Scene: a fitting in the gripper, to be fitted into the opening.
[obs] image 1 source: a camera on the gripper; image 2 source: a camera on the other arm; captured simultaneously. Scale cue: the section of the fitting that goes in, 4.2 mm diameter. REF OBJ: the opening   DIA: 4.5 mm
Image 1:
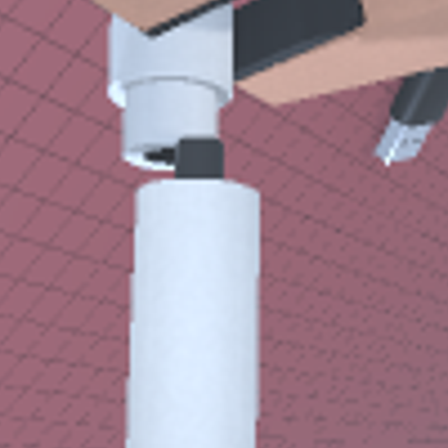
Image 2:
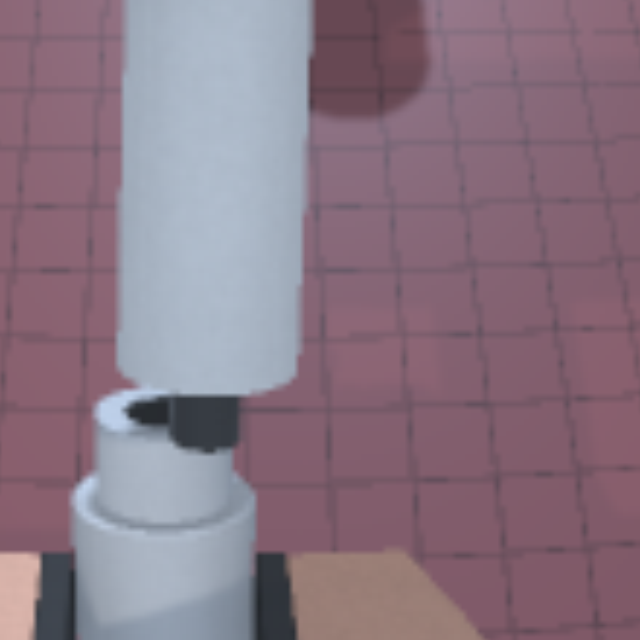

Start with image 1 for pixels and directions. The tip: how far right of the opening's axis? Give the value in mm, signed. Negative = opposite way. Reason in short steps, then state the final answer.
Tip at [200, 143], opening at [170, 156]
Gap along the axis ≈ 0.2 mm
Pushed straight in, it lands at [200, 140]
Its miss has a component of 30.2 px right
Scale that way ≈ 11.34 px/mm
Offset = 30.2 / 11.34 = 2.7 mm
Answer: 2.7
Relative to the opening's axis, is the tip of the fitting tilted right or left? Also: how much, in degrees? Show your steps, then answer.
Tip at [200, 143]
20 mm back along its center line: [193, 374]
If it were straight, that would be at [201, 374]
The difference has a component of 8.9 px left
At about 12.38 px/mm, that's 8.9 / 12.38 = 0.7 mm
Its rear end leans asin(0.7 / 20) = 2° that way, so its tip points right
Answer: 2° right
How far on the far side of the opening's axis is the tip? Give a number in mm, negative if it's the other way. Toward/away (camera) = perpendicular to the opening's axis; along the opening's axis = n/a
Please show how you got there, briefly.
Image 1: tip at [200, 143], opening at [170, 156]
Image 2: tip at [205, 439], opening at [163, 411]
Let g be the gap along the axis, d the offset away from image 1's camera, and s the offset to the right in image 1
s ≈ 2.7 mm
In image 1 it looks -1.2 mm out along the axis: 0.95 g + 0.3 d = -1.2
In image 2 it looks 2.4 mm across the axis (right is positive): -0.83 d - 0.56 s = 2.4
Solving: g = 0.2 mm, d = -4.7 mm
Answer: -4.7
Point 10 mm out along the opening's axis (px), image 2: [163, 259]
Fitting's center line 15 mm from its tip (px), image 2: [212, 194]
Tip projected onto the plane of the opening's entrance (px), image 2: [205, 443]
